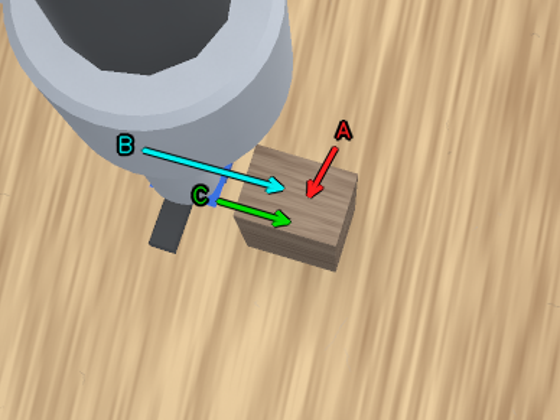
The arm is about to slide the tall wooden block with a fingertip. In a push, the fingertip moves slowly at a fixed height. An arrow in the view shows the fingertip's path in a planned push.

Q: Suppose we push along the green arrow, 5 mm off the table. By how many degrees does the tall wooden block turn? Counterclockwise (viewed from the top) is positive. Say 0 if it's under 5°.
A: 0
